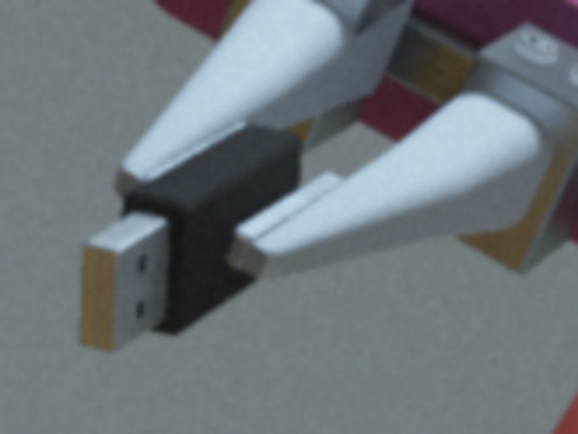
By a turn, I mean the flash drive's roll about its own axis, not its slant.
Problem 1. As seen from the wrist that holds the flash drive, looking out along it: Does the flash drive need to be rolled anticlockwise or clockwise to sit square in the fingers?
Anticlockwise

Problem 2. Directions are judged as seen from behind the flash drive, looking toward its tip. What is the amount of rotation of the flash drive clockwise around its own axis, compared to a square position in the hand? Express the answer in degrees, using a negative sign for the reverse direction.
+19
